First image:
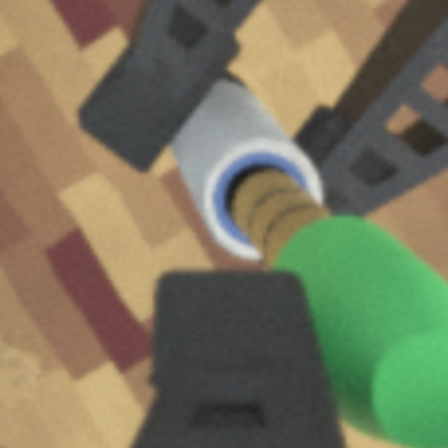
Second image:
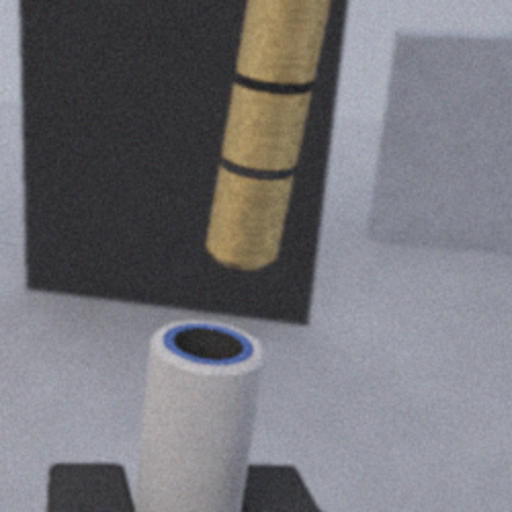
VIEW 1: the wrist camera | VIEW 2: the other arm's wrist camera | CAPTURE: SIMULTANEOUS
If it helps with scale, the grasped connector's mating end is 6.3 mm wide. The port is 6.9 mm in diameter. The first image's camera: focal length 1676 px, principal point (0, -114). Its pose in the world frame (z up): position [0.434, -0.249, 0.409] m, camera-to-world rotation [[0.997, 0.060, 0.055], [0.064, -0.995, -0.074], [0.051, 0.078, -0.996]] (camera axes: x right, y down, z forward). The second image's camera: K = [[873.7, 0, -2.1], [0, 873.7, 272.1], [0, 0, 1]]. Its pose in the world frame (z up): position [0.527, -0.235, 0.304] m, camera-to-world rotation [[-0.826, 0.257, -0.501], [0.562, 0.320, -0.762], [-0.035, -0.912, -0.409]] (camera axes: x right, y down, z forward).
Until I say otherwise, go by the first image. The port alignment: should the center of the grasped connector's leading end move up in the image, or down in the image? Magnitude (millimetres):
down, 1.7 mm

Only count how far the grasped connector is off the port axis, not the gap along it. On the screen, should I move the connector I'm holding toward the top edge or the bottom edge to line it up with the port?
bottom

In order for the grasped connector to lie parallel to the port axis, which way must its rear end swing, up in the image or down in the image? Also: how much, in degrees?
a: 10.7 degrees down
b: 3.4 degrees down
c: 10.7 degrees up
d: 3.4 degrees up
b
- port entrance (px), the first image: (261, 199)
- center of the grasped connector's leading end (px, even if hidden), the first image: (269, 206)
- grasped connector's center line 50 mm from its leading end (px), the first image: (418, 376)
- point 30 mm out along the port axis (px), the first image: (323, 299)
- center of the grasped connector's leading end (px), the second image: (239, 259)
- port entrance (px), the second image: (207, 343)
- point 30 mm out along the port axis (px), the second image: (248, 33)
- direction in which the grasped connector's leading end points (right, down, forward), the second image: [-0.05, 0.90, 0.44]
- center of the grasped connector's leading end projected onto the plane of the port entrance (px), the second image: (226, 348)
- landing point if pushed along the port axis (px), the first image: (252, 180)

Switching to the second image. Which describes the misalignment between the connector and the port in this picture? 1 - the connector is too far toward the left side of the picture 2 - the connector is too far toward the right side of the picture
2

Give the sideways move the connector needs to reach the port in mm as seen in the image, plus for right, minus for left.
-1.9 mm

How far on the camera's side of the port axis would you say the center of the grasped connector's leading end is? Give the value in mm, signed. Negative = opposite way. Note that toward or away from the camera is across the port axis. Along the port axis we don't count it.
0.4
